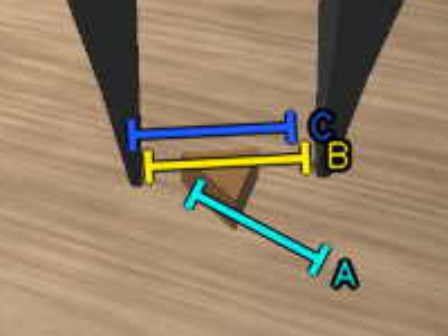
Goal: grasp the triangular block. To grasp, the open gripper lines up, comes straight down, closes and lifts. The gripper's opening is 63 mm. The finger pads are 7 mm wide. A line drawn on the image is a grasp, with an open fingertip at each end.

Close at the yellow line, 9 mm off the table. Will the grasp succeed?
Yes
